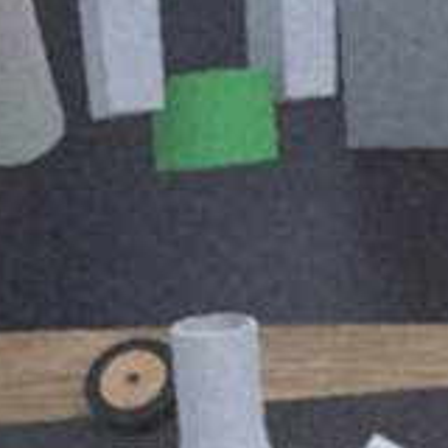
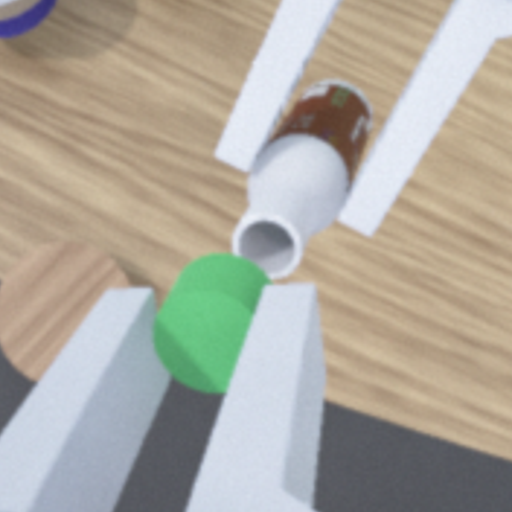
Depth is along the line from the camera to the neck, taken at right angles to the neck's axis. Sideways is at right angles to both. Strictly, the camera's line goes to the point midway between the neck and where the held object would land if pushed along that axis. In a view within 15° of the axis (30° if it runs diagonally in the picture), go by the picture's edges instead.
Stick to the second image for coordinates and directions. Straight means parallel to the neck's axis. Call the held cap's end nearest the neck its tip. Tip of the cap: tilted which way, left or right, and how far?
2° to the left
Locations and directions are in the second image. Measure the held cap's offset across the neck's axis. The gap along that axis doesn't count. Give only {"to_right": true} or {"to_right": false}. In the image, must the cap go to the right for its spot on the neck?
{"to_right": true}
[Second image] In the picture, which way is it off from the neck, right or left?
left
